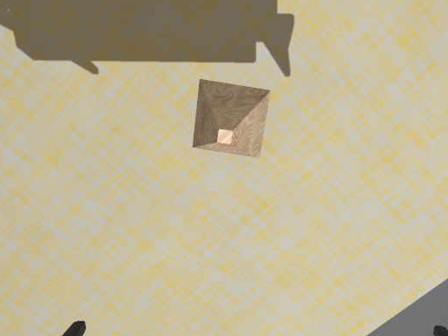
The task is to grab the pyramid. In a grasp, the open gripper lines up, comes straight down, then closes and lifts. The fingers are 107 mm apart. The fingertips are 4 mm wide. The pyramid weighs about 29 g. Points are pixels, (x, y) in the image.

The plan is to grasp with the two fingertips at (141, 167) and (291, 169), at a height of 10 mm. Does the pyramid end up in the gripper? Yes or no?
No
